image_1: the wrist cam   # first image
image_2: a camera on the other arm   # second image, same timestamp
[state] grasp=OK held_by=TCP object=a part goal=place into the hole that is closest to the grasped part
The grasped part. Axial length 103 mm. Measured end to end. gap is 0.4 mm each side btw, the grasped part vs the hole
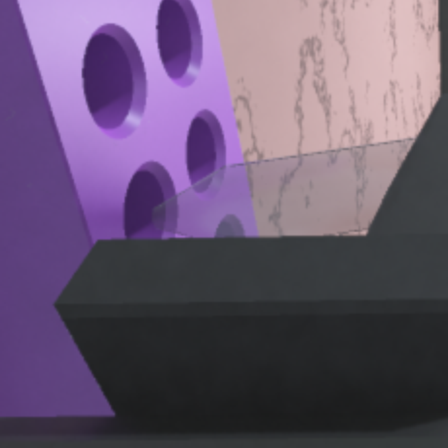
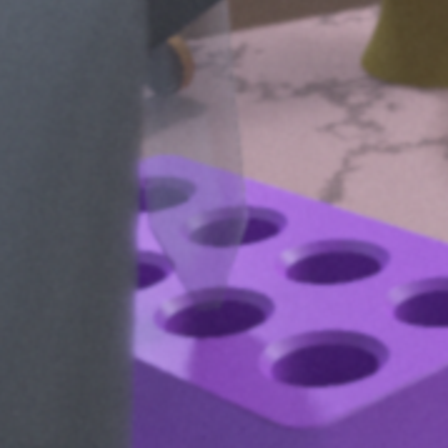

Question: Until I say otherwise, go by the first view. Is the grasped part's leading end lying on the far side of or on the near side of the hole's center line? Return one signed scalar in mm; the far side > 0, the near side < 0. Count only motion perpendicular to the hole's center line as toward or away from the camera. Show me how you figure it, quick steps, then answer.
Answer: The first view: tip at (157, 218), hole at (152, 214)
The second view: tip at (207, 306), hole at (214, 311)
Let g be the gap along the axis, d the offset away from the first view's camera, and s the offset downward in the first view
s ≈ 0.9 mm
In the first view it looks 0.9 mm out along the axis: 0.89 g + 0.46 d = 0.9
In the second view it looks -1.1 mm across the axis (right is positive): 0.99 d + 0.14 s = -1.1
Solving: g = 1.7 mm, d = -1.2 mm
Final answer: -1.2

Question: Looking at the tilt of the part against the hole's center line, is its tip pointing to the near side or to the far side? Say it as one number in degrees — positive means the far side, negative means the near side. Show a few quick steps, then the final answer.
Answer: If it were straight, the part would be seen about 63° from end-on
It's seen about 64° from end-on
Its tail end leans 64 - 63 = 1° to the far side, so its tip points to the near side
Final answer: -1

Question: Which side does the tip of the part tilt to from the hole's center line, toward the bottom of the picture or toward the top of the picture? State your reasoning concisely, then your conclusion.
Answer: Tip at (157, 218)
30 mm back along its center line: (302, 196)
If it were straight, that would be at (303, 215)
The difference has a component of 19.0 px toward the top of the picture
At about 4.94 px/mm, that's 19.0 / 4.94 = 3.8 mm
Its tail end leans asin(3.8 / 30) = 7° that way, so its tip points toward the bottom of the picture
Final answer: Down
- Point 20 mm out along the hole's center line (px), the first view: (248, 212)
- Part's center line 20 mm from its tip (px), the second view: (195, 197)
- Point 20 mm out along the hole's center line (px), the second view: (203, 207)
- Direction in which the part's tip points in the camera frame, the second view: [0.10, 0.96, 0.26]
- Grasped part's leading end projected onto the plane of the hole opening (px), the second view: (208, 314)
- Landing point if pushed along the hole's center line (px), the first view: (149, 218)
